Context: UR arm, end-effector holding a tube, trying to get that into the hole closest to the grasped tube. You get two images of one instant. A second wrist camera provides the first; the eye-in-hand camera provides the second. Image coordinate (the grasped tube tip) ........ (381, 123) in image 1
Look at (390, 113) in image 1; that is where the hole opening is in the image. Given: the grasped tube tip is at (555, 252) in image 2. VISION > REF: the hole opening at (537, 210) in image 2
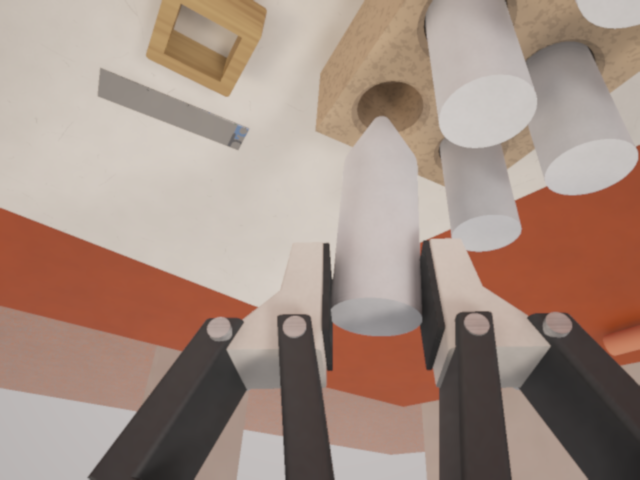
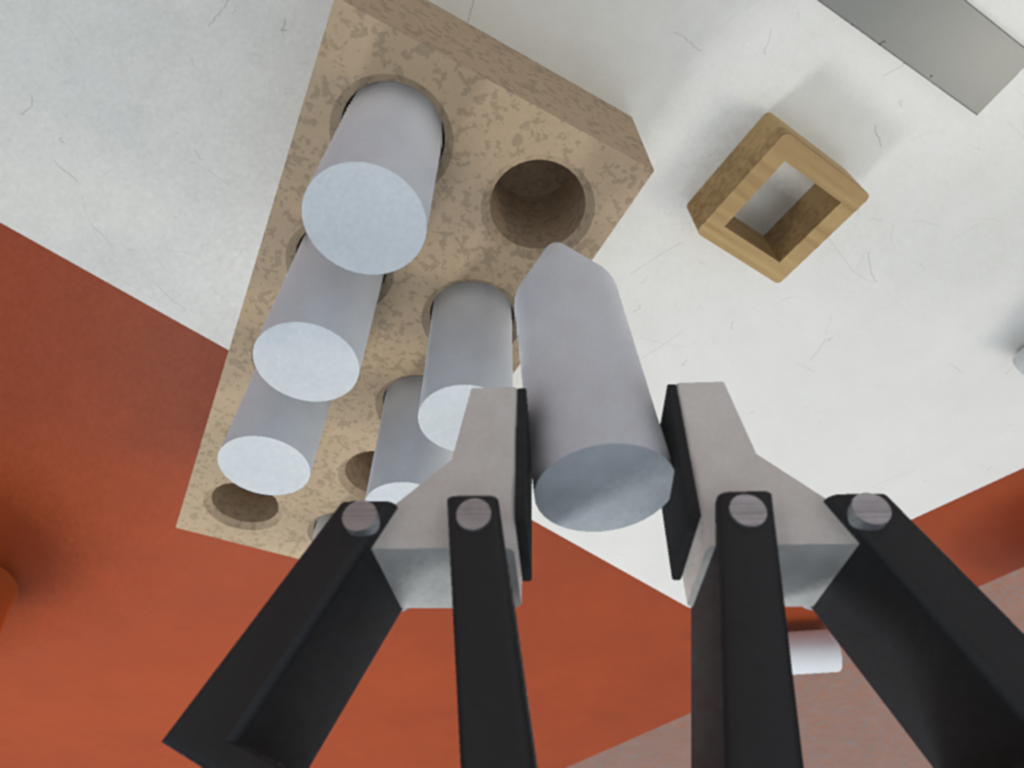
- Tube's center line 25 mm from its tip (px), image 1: (379, 181)
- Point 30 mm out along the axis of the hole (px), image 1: (393, 179)
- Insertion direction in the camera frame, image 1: [0.05, -0.84, 0.54]
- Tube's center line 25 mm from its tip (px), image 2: (569, 319)
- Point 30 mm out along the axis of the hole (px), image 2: (544, 279)
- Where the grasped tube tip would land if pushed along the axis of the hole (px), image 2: (553, 229)
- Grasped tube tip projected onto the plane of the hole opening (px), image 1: (380, 100)
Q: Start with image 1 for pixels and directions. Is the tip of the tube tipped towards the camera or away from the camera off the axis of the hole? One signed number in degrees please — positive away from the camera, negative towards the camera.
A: 1
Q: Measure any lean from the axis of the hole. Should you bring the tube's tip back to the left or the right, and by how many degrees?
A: The left, 3°
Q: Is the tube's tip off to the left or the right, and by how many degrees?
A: The right, 3°
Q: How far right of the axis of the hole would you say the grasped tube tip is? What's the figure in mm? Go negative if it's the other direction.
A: -3.0
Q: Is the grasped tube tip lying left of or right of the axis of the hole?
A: Left
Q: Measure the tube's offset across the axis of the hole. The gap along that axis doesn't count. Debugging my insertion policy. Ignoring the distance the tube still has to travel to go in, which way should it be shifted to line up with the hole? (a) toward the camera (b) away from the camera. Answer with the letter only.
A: b
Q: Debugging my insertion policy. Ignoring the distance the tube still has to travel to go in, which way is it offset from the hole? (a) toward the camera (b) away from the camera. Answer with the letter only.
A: a
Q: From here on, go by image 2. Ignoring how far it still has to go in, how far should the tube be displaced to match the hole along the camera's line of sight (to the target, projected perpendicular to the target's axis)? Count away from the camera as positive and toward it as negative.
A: -5.5 mm
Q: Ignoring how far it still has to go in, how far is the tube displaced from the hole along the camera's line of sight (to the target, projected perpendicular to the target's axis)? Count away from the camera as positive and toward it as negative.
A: +5.5 mm
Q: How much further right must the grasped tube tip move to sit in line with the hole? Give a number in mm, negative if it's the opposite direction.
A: -3.1
